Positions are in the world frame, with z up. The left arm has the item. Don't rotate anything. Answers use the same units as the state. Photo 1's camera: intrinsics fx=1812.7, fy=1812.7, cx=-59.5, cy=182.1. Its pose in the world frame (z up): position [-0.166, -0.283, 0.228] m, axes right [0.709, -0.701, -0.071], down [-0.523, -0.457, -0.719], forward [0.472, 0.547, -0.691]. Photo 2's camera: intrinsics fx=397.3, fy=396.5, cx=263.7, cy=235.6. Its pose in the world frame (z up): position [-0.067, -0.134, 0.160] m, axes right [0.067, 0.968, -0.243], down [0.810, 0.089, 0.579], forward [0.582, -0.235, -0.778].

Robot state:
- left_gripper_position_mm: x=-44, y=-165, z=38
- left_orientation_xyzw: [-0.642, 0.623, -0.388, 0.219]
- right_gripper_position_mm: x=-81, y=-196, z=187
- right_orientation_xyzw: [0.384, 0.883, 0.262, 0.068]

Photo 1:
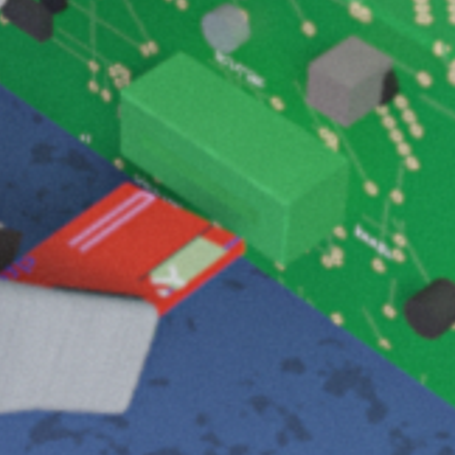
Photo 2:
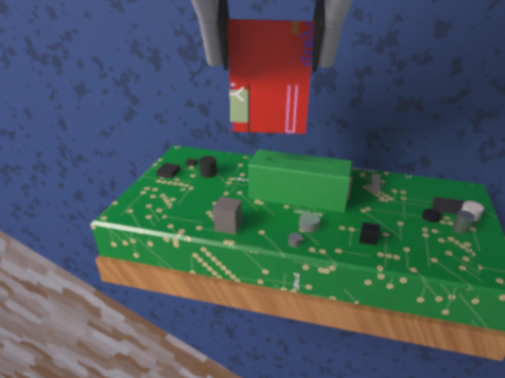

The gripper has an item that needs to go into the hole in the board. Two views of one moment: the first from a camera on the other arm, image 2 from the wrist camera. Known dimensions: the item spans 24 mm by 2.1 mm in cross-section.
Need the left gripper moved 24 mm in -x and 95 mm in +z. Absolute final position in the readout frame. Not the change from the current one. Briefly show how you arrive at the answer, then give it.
Now at x=-44, y=-165, z=38
Move by x=-24, y=0, z=95
x: -44 - 24 = -68
y: -165 + 0 = -165
z: 38 + 95 = 133
Final answer: x=-68, y=-165, z=133
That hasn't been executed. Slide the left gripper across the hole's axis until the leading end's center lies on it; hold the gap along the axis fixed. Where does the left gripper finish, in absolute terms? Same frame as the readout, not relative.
x=-43, y=-155, z=29
